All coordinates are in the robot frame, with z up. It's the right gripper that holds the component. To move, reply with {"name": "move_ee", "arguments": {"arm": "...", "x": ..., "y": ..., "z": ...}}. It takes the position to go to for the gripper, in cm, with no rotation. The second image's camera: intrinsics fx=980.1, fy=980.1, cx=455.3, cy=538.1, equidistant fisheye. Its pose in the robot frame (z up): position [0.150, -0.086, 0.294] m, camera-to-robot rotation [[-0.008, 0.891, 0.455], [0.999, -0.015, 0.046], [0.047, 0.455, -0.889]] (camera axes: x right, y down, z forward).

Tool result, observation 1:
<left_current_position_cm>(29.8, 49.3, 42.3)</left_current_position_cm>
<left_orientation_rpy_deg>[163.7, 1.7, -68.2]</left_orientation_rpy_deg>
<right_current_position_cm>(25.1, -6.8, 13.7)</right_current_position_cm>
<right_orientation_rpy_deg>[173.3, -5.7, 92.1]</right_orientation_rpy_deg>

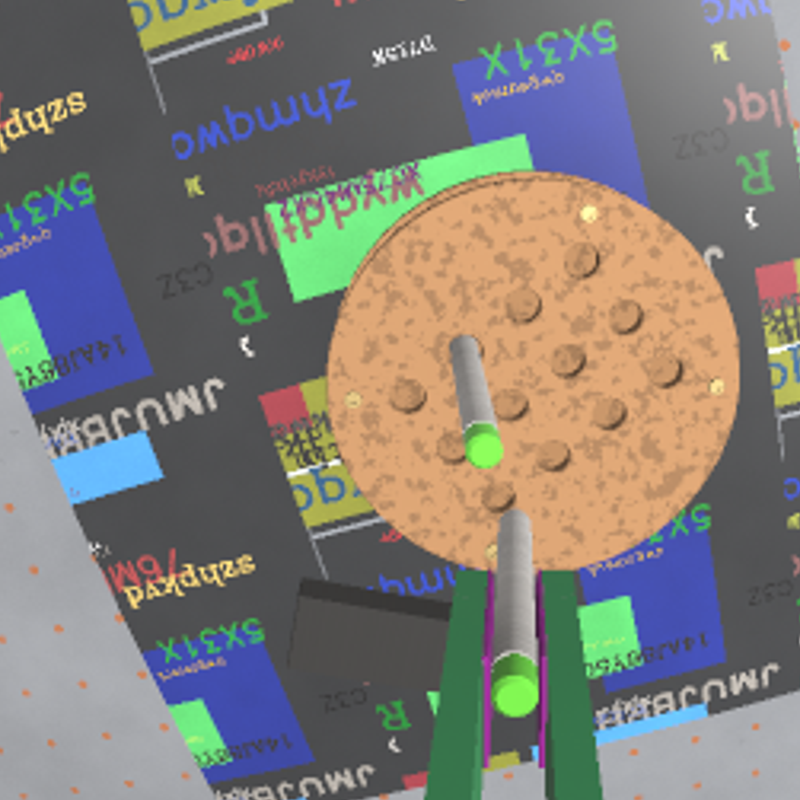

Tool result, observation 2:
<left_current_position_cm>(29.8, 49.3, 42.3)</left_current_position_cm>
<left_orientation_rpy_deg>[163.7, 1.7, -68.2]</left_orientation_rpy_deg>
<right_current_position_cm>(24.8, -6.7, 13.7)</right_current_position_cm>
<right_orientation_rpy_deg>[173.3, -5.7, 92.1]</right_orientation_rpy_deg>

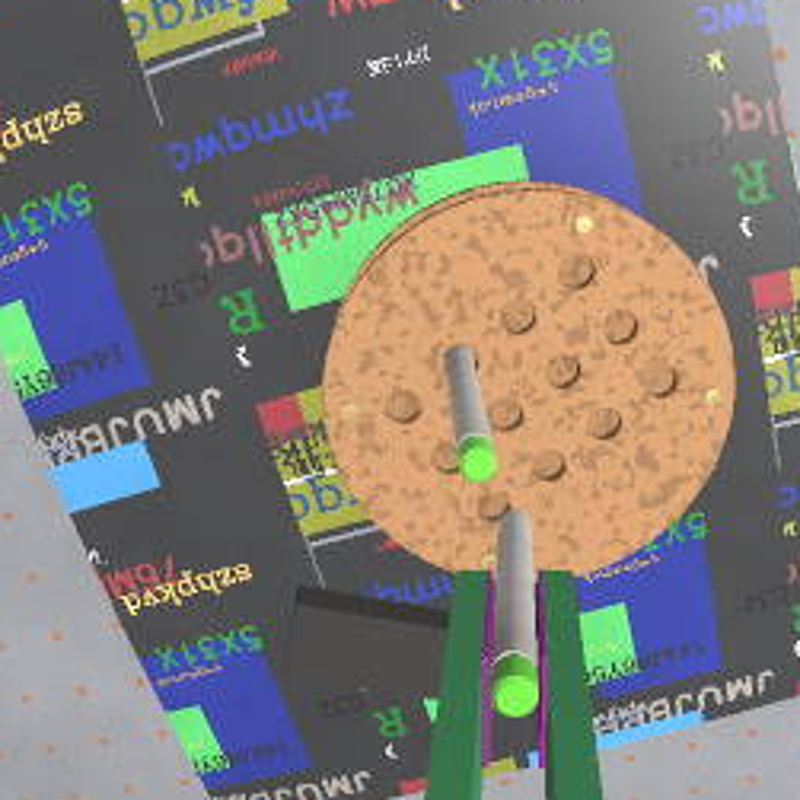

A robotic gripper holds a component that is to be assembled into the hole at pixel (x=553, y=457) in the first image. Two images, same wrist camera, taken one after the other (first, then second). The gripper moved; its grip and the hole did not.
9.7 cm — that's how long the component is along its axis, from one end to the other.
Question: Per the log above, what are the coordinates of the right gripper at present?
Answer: (24.8, -6.7, 13.7)
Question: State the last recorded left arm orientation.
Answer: [163.7, 1.7, -68.2]
